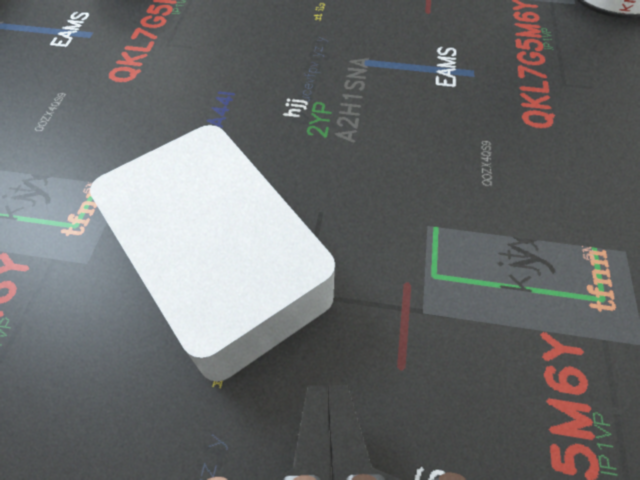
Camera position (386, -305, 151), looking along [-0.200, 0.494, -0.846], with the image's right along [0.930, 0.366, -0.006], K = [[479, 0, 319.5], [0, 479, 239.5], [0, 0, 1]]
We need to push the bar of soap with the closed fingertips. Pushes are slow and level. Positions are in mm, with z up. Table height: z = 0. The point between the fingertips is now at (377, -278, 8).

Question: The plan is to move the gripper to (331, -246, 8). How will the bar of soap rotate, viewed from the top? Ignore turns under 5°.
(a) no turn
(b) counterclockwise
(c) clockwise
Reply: a

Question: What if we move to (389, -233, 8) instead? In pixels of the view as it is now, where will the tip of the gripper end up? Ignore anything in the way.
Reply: (410, 300)

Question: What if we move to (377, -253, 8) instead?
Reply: (357, 343)

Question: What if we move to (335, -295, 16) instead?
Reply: (161, 418)

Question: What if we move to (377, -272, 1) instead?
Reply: (335, 408)
